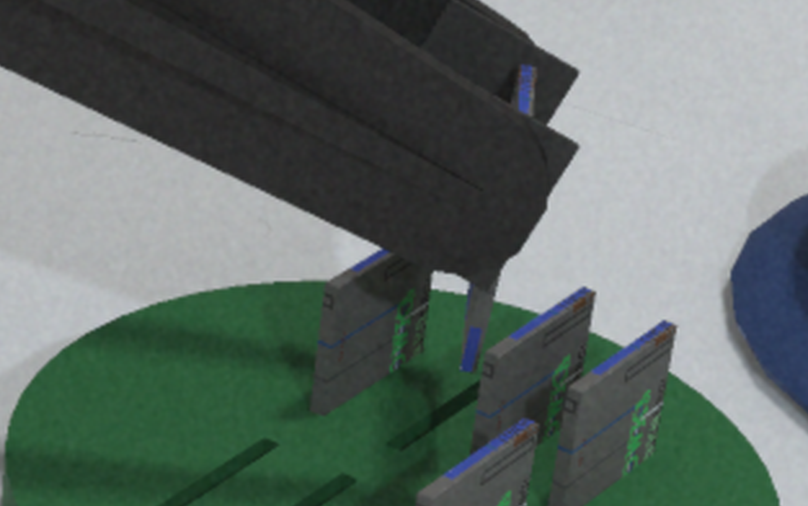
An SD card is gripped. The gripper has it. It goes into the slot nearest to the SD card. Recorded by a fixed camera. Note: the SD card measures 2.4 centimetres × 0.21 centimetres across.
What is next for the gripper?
Tilt the SD card's upper end 5 deg left and 2 deg away from the camera, pivoting on its lower end. Roll it 30 deg clockwise, as seen from its upper end. Move the SD card 0.0021 m left and 0.0009 m away from the camera. Then guide it straight in.
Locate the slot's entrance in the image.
[443, 413]
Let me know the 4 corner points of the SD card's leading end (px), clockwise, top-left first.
[469, 275], [484, 278], [475, 374], [459, 371]
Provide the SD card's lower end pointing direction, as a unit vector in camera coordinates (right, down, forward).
[-0.19, 0.77, 0.61]
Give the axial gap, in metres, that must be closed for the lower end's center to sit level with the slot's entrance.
0.0144 m
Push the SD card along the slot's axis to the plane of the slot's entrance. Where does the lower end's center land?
[458, 418]
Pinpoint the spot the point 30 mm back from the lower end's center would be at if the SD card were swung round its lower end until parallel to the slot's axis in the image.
[502, 115]
